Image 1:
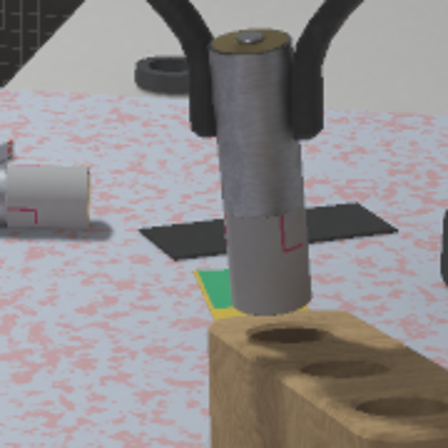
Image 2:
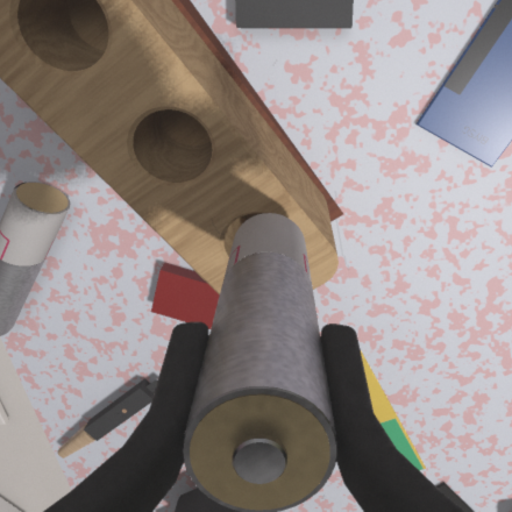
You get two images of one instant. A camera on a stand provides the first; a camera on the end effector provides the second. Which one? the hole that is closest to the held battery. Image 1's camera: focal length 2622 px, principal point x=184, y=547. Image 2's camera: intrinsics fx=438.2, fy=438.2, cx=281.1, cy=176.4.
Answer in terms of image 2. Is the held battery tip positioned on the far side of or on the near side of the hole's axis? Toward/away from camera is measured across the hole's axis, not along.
near side

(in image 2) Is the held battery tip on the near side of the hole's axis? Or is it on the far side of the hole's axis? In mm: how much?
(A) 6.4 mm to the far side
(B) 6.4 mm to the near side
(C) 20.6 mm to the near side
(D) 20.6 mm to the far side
B

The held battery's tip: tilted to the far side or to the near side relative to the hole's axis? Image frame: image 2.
far side

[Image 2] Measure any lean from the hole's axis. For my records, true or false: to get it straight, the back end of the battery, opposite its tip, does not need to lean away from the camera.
False

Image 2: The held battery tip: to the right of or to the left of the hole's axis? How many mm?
right, 3.1 mm
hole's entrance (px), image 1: x=292, y=332
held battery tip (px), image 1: x=272, y=300
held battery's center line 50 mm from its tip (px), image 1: x=256, y=117
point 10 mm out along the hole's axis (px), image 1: x=291, y=295
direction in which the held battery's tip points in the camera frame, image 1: [0.09, 0.87, 0.48]
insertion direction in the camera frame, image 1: [0.02, 0.95, 0.30]
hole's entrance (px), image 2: x=258, y=245
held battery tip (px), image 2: x=269, y=247
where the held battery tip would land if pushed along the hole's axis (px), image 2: x=269, y=229
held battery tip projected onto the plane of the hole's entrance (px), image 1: x=272, y=336
